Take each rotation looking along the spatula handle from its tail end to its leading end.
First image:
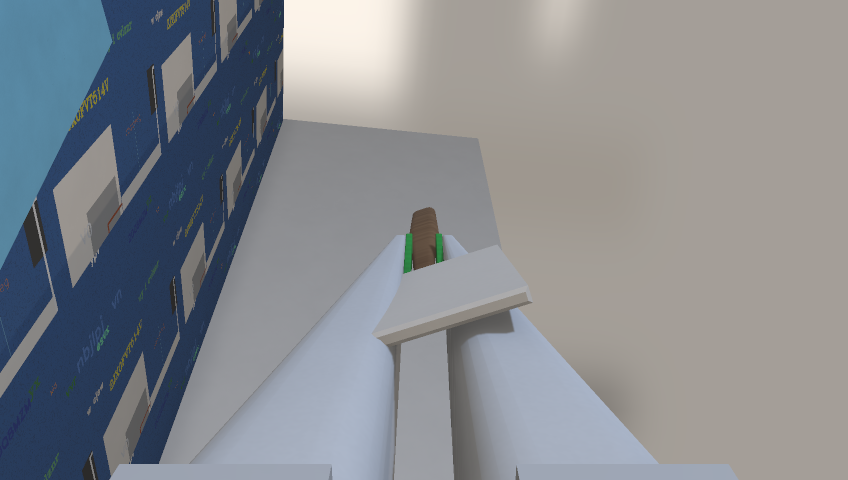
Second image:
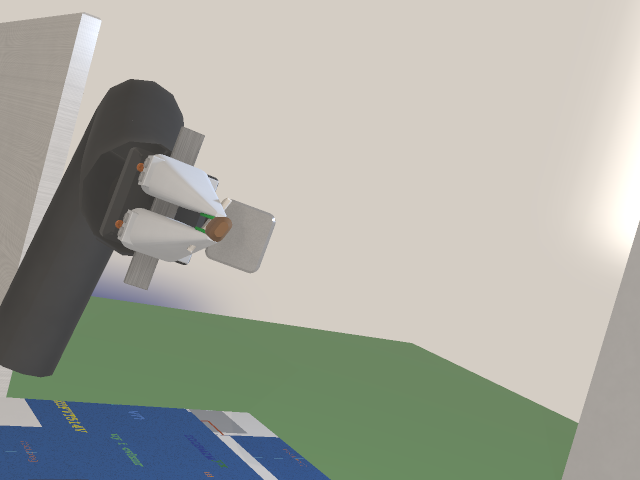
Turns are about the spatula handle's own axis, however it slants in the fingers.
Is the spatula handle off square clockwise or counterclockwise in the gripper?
Counterclockwise
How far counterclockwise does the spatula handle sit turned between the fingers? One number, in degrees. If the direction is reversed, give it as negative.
17.6
